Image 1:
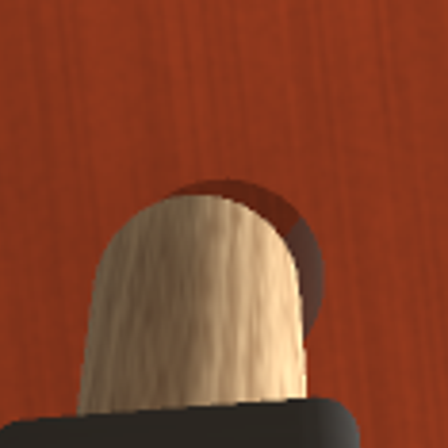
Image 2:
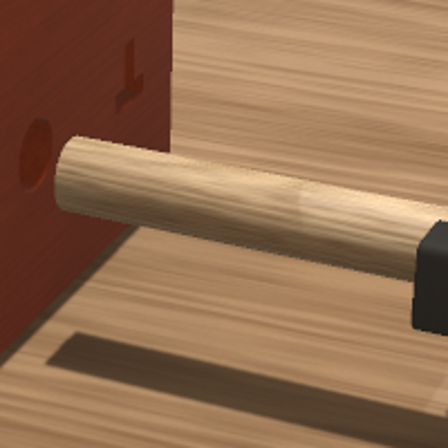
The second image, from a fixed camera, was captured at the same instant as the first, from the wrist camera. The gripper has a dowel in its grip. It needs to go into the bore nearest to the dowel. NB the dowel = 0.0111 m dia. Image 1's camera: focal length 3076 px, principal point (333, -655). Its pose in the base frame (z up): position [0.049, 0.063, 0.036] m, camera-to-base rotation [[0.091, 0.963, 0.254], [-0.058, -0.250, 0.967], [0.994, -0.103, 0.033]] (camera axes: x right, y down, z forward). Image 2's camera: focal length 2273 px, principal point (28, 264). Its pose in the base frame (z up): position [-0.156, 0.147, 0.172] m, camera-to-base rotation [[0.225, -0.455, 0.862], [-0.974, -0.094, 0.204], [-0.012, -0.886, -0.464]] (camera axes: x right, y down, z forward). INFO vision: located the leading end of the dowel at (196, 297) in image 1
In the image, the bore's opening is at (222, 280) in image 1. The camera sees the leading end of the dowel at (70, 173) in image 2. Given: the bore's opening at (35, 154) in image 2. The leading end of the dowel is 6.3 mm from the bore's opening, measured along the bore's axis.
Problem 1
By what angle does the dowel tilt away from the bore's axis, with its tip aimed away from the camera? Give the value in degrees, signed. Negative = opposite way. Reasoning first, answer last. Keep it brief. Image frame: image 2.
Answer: If it were straight, the dowel would be seen about 67° from end-on
It's seen about 67° from end-on
Its rear end leans 67 - 67 = 0°
Final answer: 0
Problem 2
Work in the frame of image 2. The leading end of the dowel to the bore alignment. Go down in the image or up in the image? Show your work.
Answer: Tip at (70, 173), bore at (35, 154)
Gap along the axis ≈ 6.3 mm
Pushed straight in, it lands at (32, 165)
Its miss has a component of 11.7 px down in the image
Scale that way ≈ 6.77 px/mm
Offset = 11.7 / 6.77 = 1.7 mm
Final answer: up
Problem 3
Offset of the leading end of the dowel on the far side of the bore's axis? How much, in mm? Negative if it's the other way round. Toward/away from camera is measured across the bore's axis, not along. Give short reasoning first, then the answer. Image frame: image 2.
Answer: Image 2: tip at (70, 173), bore at (35, 154)
Image 1: tip at (196, 297), bore at (222, 280)
Let g be the gap along the axis, d the offset away from image 2's camera, and s the offset downward in image 2
s ≈ 1.7 mm
In image 2 it looks 5.6 mm out along the axis: 0.91 g + 0.4 d = 5.6
In image 1 it looks 0.9 mm out along the axis: 0.31 g + 0.88 d - 0.35 s = 0.9
Solving: g = 6.4 mm, d = -0.6 mm
Final answer: -0.6
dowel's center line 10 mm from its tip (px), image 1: (194, 362)
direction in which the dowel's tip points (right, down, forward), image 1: [-0.03, -0.02, 1.00]
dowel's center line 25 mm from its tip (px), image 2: (229, 205)
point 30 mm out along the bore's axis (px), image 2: (224, 191)
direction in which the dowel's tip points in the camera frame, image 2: [-0.90, -0.20, 0.40]
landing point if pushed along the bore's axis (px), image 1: (197, 259)
